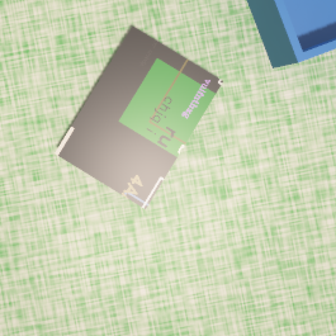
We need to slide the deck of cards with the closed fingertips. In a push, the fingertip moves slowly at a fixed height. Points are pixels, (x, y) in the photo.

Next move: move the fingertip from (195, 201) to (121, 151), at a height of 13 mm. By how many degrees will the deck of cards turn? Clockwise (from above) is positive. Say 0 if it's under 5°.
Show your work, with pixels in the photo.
In the photo, it goes mostly left.
The center of mass is at (138, 116).
The push's line passes below the center of mass.
Pushing left, below the center of mass, turns it clockwise.
Answer: 32
